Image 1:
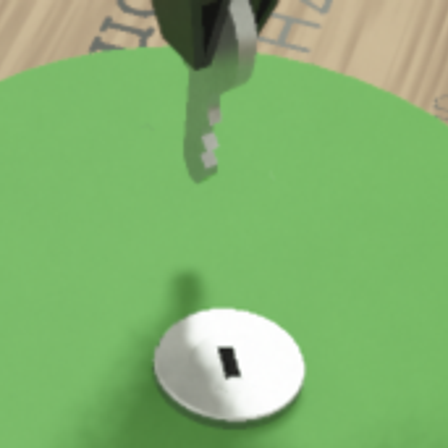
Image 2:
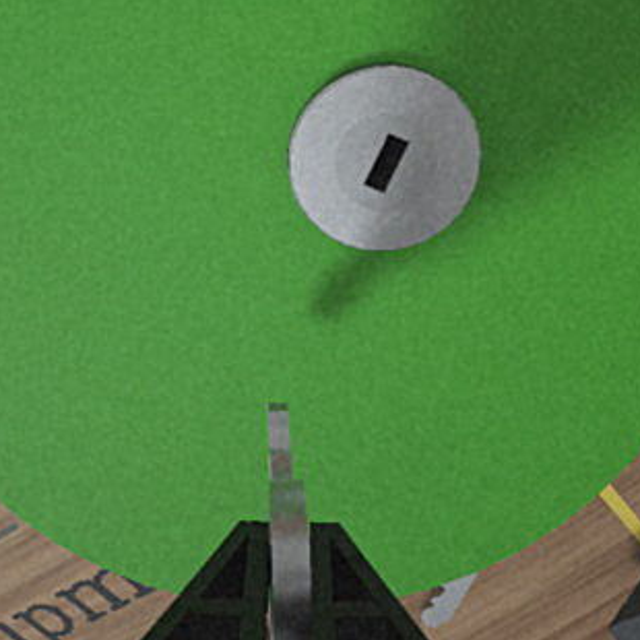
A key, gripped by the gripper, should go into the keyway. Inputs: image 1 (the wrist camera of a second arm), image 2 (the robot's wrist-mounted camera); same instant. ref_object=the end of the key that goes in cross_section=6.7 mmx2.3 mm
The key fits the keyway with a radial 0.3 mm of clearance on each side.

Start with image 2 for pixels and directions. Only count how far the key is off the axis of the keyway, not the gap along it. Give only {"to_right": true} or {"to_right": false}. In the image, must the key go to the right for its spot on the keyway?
{"to_right": true}

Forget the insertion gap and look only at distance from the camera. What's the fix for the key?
Move it toward the camera.

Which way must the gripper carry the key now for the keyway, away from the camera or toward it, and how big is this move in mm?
Toward the camera, 27.8 mm.

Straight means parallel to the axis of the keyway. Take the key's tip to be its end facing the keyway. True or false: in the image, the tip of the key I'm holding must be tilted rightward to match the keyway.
True

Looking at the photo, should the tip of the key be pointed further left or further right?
It should be pointed further right.

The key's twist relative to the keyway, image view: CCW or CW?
CCW

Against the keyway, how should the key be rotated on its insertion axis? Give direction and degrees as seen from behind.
Clockwise 23°

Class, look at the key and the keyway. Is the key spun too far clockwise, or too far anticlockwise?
anticlockwise
